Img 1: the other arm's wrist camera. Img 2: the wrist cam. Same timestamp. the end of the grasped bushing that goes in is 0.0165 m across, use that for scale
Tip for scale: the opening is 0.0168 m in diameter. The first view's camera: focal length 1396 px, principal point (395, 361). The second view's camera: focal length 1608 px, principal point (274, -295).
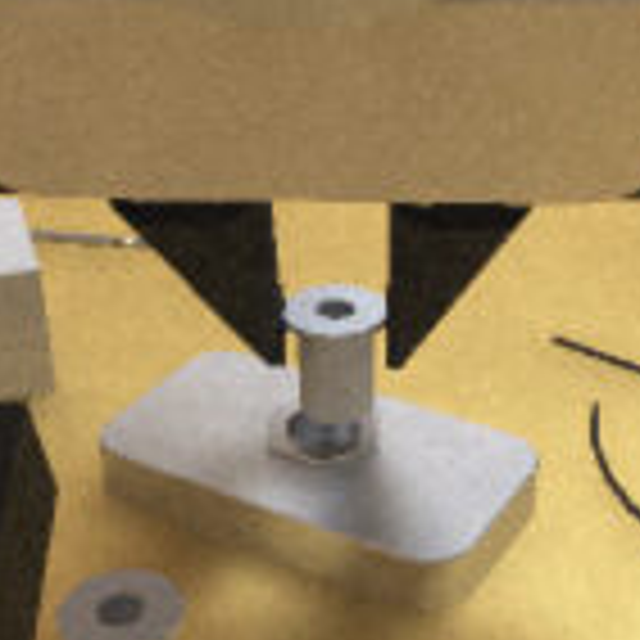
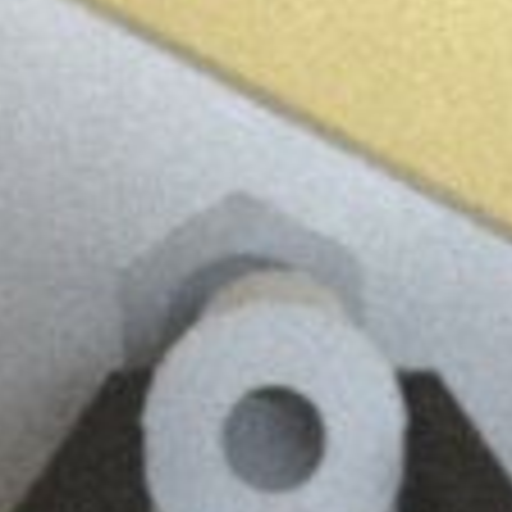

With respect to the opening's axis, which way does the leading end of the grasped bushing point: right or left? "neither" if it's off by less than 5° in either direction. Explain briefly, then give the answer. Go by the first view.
Leading end at (337, 403)
20 mm back along its center line: (335, 325)
If it were straight, that would be at (335, 325)
The difference has a component of 0.0 px right
At about 4.66 px/mm, that's 0.0 / 4.66 = 0.0 mm
Its rear end leans asin(0.0 / 20) = 0° that way
So: neither
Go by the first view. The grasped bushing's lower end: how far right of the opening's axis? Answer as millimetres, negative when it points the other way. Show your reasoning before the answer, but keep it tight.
Leading end at (337, 403), opening at (322, 425)
Gap along the axis ≈ 6.1 mm
Pushed straight in, it lands at (337, 426)
Its miss has a component of 14.5 px right
Scale that way ≈ 4.46 px/mm
Offset = 14.5 / 4.46 = 3.3 mm
So: 3.3
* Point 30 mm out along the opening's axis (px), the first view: (320, 309)
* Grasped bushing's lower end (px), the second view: (274, 355)
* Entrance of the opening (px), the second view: (242, 336)
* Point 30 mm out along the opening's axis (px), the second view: (235, 435)
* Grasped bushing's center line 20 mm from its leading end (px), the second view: (274, 422)
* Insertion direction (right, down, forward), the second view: [0.00, 0.12, 0.99]
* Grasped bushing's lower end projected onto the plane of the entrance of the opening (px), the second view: (274, 338)
